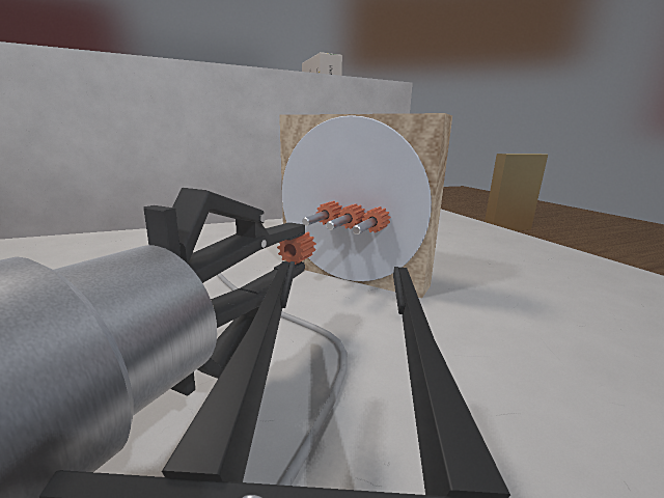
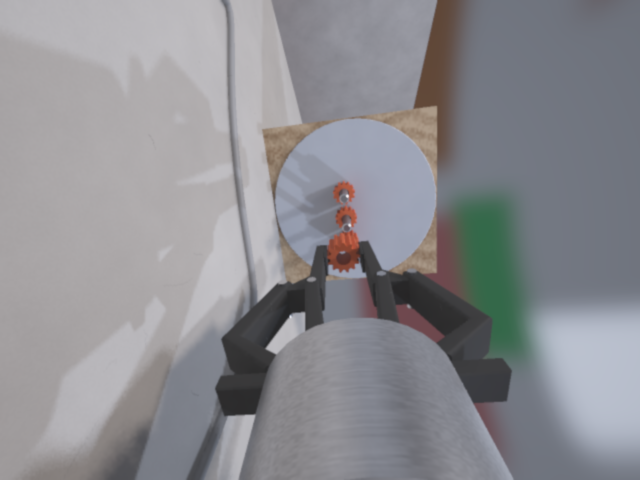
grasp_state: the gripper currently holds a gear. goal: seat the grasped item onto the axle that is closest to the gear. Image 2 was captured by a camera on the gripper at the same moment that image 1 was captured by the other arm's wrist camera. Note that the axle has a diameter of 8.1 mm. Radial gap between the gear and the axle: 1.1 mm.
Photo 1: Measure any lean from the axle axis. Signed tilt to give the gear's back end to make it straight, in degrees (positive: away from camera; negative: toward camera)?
+5°
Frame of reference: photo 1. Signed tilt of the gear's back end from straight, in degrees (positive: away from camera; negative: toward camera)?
-5°
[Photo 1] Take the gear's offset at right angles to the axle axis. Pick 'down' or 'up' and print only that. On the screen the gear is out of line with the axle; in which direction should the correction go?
up
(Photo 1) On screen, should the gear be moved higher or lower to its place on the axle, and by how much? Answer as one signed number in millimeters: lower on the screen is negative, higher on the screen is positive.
+4.9 mm
